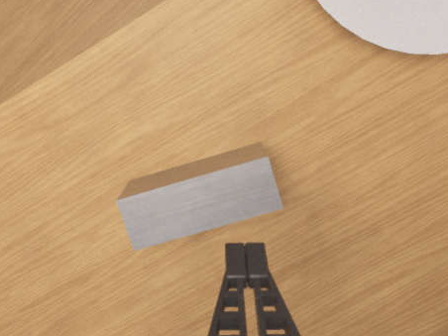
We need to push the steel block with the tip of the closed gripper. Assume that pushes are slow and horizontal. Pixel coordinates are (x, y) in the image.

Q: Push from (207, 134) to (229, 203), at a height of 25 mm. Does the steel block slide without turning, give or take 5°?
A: No
